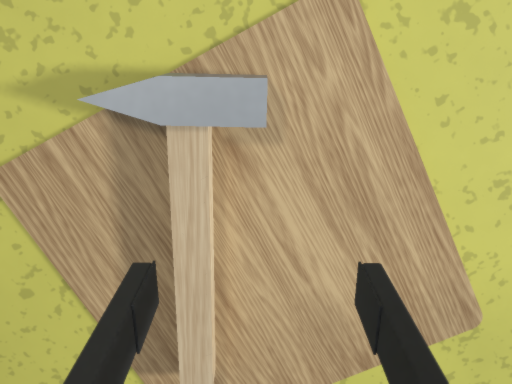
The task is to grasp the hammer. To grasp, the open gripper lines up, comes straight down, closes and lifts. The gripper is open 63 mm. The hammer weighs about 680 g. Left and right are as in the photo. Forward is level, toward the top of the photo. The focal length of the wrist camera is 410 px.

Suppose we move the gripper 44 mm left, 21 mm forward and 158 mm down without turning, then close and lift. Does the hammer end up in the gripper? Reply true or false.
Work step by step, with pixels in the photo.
Open fingertips: (142, 125) and (237, 125)
Their height above the table: 10 mm
Way in: a finger hits the hammer at (237, 118).
Answer: false

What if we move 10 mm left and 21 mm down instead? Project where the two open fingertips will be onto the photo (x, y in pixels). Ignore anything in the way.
(144, 250) and (316, 251)

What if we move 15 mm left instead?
(110, 281) and (309, 282)

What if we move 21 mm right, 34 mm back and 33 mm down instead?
(231, 310) and (380, 310)

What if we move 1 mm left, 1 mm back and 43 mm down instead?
(178, 227) and (329, 227)

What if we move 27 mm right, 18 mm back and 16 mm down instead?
(244, 301) and (414, 301)

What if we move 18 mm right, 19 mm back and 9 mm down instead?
(218, 315) and (396, 316)
